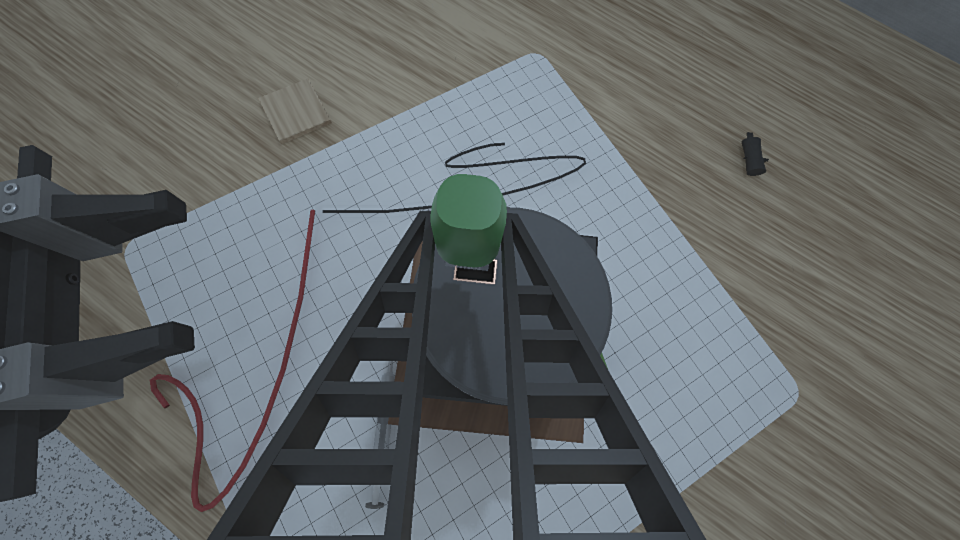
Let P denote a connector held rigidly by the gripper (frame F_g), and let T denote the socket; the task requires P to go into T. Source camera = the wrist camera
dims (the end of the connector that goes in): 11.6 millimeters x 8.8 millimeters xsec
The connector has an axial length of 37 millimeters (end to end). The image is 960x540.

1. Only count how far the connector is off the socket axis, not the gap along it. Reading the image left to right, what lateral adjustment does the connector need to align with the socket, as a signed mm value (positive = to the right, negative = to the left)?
+2.4 mm
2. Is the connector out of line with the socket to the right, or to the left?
left
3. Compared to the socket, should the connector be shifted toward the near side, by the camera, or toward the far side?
Toward the far side, 2.1 mm.
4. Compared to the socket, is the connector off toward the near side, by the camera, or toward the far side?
Toward the near side, 2.1 mm.
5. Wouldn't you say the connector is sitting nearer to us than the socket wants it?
Yes
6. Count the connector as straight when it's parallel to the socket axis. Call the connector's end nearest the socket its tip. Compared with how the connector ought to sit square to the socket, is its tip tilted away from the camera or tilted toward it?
Away from the camera
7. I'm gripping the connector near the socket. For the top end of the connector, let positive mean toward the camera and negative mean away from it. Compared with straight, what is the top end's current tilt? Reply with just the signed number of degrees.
2
